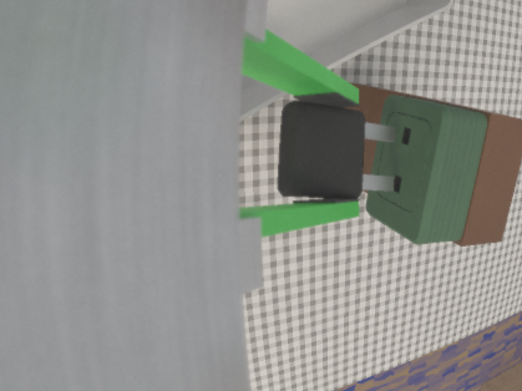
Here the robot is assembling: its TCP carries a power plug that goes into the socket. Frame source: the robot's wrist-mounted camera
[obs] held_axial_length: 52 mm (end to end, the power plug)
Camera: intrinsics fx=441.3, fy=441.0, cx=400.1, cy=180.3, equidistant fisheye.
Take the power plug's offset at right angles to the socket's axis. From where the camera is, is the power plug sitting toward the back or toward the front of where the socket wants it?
back
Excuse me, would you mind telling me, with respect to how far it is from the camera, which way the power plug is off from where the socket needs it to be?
Too far from the camera
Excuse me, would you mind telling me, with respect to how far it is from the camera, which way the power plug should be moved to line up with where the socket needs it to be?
Nearer the camera
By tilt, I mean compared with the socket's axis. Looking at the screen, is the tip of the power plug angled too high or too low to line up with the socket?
Too low
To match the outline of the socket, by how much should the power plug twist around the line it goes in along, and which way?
Clockwise, 17°.
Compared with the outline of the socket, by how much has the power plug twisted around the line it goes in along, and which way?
Anticlockwise, 17°.
